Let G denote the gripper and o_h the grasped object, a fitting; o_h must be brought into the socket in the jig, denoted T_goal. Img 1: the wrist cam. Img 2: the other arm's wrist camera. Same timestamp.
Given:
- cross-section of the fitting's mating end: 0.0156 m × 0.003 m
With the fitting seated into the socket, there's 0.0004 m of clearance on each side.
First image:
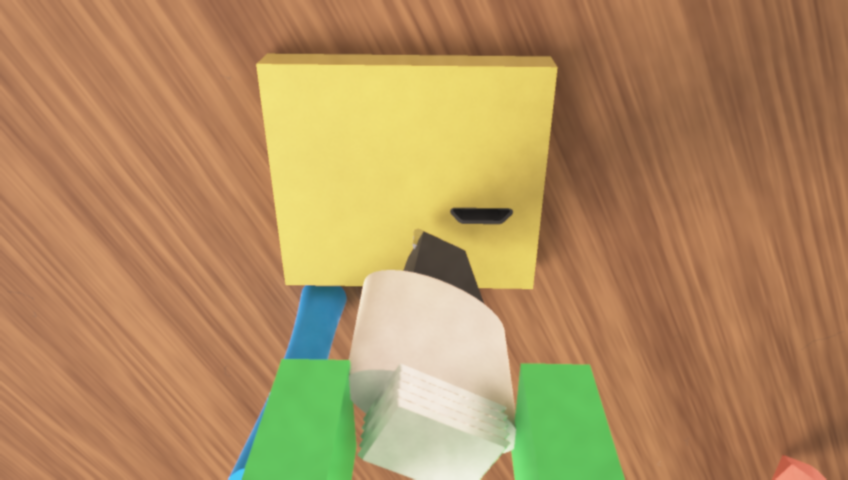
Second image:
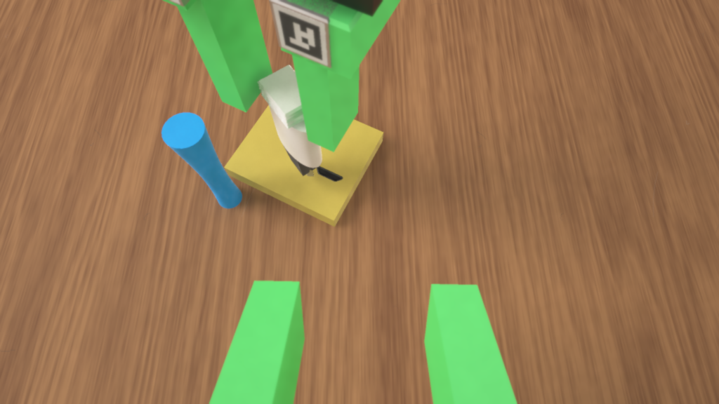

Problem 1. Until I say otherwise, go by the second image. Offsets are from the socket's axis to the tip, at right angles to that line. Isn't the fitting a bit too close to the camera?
No

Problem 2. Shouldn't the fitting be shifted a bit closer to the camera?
Yes

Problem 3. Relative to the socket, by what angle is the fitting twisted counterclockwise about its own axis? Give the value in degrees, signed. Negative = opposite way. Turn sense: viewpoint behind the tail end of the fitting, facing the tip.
-27

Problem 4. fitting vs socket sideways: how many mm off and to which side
13 mm, left

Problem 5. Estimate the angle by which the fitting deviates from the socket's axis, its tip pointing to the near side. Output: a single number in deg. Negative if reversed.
0
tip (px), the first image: [436, 241]
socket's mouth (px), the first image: [481, 216]
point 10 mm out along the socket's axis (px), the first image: [483, 233]
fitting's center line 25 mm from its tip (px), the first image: [435, 292]
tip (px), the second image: [305, 169]
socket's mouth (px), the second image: [328, 174]
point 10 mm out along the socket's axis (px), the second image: [327, 166]
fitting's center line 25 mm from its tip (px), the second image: [300, 148]
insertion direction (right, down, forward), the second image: [-0.02, 0.38, 0.92]
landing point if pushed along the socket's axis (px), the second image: [306, 173]
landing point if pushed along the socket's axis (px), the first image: [436, 232]
